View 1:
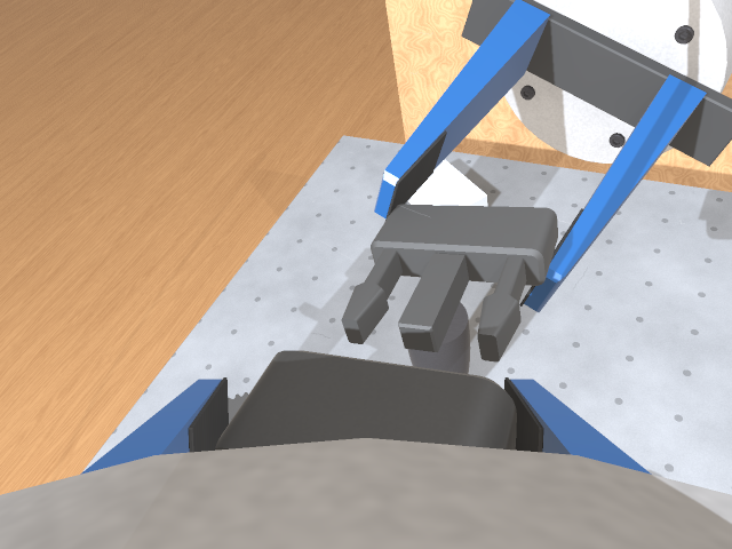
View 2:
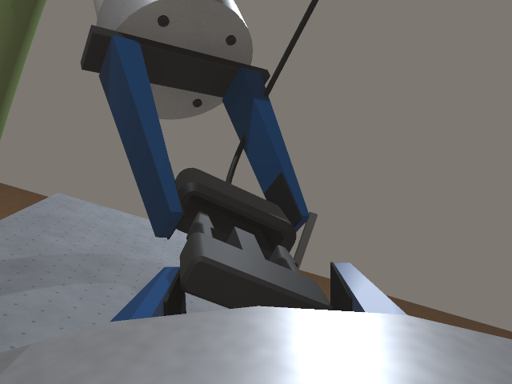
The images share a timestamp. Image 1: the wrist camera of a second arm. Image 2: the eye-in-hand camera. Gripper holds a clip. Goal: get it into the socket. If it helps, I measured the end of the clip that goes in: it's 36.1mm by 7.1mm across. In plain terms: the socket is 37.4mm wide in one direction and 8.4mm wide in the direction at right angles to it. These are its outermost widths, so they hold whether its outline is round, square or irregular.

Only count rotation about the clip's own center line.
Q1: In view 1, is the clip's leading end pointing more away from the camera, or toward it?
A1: Toward
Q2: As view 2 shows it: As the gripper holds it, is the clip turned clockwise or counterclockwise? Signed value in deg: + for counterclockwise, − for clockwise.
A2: -29
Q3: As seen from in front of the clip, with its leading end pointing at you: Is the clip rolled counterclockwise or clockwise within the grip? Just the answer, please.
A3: Counterclockwise
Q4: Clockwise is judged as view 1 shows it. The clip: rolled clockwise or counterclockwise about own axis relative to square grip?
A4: Counterclockwise
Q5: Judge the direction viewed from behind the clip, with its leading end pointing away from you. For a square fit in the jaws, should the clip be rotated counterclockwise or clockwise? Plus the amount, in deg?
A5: Counterclockwise, 29°
